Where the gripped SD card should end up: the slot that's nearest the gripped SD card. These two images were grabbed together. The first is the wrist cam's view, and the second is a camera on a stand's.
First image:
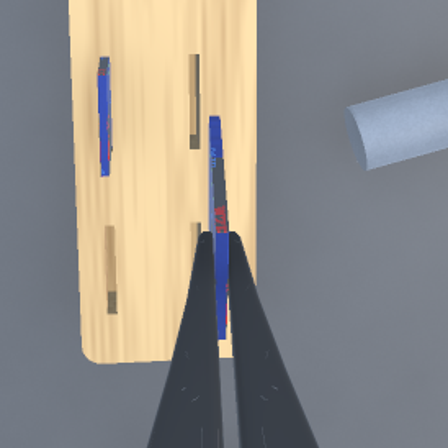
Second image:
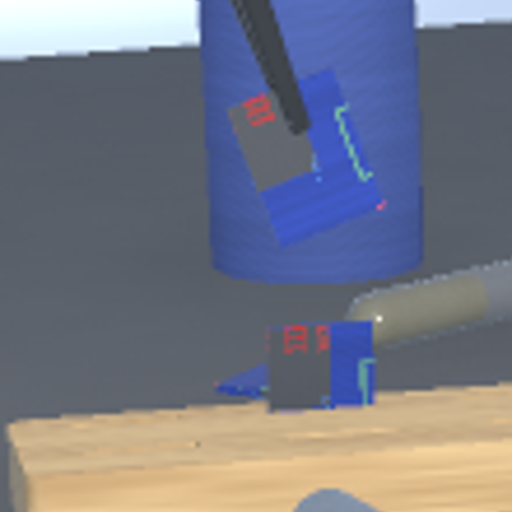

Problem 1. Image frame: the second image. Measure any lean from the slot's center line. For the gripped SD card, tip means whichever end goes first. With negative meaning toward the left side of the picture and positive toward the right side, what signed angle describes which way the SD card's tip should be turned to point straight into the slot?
-19°
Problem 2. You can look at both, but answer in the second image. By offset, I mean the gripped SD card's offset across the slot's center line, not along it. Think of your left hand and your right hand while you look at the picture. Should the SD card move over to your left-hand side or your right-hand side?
It should move over to the right-hand side.
